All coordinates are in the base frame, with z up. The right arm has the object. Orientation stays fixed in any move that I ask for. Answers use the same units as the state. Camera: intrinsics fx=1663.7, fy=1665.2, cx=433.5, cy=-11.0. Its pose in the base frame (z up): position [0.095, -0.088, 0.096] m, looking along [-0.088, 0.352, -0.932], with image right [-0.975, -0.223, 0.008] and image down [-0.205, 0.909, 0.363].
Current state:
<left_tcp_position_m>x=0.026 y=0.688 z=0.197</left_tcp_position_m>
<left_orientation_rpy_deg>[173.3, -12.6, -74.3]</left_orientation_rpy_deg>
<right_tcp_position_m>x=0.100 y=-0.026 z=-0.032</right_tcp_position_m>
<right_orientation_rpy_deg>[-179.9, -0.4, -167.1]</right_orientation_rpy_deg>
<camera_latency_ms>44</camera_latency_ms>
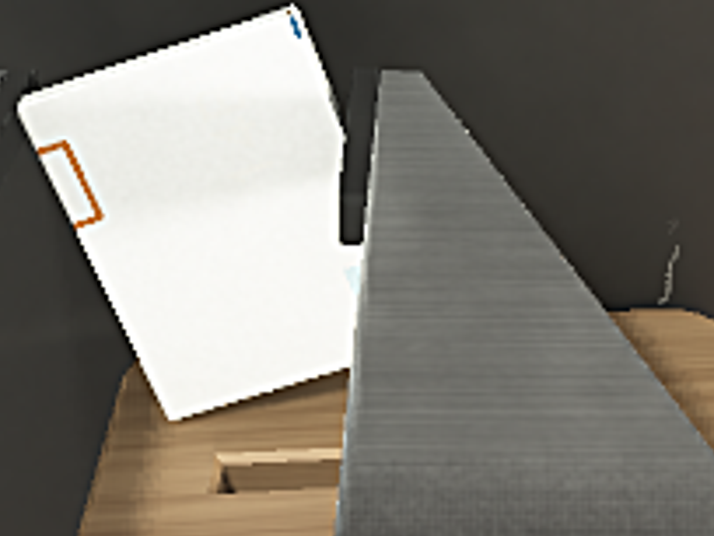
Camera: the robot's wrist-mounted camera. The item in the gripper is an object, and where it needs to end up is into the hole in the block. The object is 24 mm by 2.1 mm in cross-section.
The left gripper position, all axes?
x=0.026 y=0.688 z=0.197

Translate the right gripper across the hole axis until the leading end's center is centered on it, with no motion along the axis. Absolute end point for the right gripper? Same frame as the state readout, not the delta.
x=0.094 y=-0.028 z=-0.025

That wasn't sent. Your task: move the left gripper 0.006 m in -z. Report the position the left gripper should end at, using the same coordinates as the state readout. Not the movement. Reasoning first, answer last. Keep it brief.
Now at x=0.026 y=0.688 z=0.197
Move by x=0.000 y=0.000 z=-0.006
x: 0.026 + 0.000 = 0.026
y: 0.688 + 0.000 = 0.688
z: 0.197 - 0.006 = 0.191
Final answer: x=0.026 y=0.688 z=0.191
